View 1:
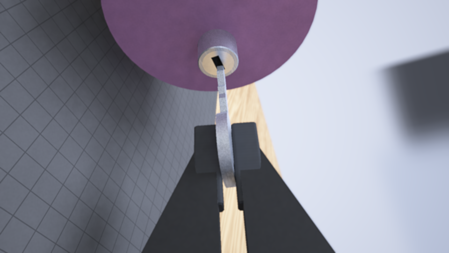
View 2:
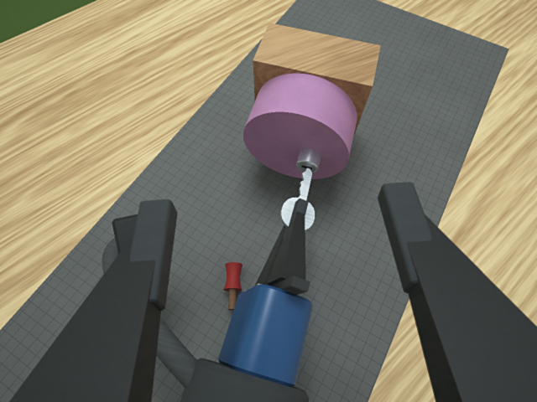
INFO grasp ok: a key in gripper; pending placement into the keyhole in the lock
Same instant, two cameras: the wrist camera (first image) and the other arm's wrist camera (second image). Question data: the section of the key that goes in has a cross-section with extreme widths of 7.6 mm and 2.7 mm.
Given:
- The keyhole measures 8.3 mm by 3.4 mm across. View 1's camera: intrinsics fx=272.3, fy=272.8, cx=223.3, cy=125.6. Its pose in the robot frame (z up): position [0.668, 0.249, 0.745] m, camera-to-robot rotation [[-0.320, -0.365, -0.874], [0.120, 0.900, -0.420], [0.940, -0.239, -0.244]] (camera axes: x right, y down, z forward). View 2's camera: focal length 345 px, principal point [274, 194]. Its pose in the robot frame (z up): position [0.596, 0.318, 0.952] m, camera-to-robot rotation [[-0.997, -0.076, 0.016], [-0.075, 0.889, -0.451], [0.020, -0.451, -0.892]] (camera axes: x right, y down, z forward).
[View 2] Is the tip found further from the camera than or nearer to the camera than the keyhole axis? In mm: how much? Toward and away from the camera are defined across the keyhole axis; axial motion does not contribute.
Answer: 1 mm nearer

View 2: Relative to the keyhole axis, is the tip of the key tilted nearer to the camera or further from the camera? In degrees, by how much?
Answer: 0°

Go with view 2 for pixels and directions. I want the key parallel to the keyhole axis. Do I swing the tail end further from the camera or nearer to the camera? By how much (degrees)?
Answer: 0°

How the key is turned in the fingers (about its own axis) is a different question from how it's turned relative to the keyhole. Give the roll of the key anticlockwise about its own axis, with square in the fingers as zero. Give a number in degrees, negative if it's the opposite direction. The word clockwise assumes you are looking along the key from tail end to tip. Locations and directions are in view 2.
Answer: 5

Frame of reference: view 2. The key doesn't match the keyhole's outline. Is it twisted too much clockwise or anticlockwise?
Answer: clockwise

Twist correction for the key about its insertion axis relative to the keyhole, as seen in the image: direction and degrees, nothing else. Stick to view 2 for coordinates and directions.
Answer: counterclockwise 12°

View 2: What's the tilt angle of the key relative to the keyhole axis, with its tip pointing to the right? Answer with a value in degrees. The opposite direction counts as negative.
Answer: -2
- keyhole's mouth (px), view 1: [218, 63]
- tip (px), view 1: [220, 67]
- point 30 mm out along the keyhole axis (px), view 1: [221, 119]
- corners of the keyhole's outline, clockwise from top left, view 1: [210, 57], [218, 55], [225, 69], [217, 71]
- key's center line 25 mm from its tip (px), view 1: [224, 115]
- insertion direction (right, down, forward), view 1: [-0.06, -0.81, 0.58]
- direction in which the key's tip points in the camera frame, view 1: [-0.07, -0.83, 0.55]
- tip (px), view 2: [307, 169]
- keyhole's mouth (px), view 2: [306, 167]
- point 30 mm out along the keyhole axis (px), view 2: [297, 200]
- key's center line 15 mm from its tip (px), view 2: [304, 185]
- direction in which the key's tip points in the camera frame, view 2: [0.23, -0.87, 0.44]
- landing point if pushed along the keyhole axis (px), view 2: [308, 167]
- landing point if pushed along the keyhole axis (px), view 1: [220, 65]

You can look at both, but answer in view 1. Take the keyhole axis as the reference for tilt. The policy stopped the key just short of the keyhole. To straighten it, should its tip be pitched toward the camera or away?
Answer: Its tip should be pitched away from the camera.

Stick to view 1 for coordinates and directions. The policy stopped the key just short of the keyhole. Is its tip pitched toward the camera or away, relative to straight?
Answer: Its tip is pitched toward the camera.
